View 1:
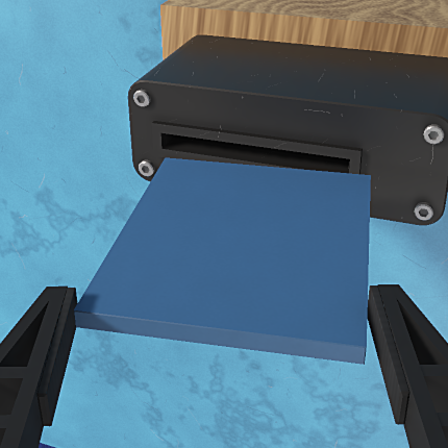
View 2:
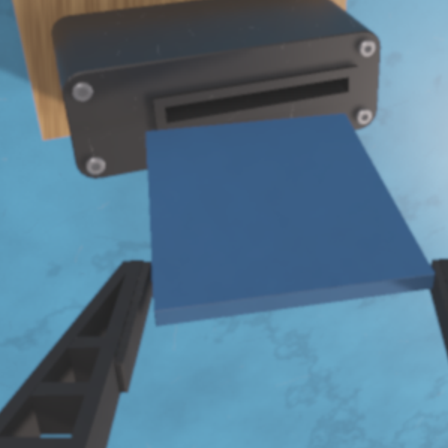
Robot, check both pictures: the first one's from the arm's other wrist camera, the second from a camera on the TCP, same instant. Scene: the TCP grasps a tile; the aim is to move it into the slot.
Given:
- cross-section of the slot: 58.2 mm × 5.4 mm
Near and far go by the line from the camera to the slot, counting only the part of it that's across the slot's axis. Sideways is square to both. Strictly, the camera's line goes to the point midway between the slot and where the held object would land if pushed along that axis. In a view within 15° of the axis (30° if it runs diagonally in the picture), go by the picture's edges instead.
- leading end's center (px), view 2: [247, 128]
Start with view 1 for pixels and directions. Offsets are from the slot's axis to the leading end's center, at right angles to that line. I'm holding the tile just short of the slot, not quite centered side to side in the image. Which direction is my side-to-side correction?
Leftward.
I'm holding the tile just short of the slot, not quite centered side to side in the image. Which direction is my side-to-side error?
Rightward.
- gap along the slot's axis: 13 mm
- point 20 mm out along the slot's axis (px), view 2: [282, 129]
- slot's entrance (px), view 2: [260, 99]
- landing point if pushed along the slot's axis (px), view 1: [278, 152]
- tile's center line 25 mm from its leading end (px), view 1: [251, 217]
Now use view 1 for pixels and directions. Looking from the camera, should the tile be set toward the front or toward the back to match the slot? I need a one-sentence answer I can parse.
It should be set toward the back.
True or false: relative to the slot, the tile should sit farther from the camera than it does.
True
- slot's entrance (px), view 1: [251, 153]
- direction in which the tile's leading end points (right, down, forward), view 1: [0.19, -0.43, 0.88]
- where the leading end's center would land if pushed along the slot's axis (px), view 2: [235, 108]
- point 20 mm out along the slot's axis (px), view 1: [229, 184]
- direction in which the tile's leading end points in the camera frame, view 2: [-0.19, -0.50, 0.84]
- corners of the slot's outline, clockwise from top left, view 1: [161, 132], [349, 159], [348, 176], [161, 148]
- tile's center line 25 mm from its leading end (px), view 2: [261, 175]
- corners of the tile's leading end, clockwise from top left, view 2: [145, 131], [345, 112], [344, 125], [147, 144]
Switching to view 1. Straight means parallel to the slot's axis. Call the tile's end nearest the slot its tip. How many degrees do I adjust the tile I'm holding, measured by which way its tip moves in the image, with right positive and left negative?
7°
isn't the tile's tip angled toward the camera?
no
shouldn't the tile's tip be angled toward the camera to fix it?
yes
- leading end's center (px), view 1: [265, 172]
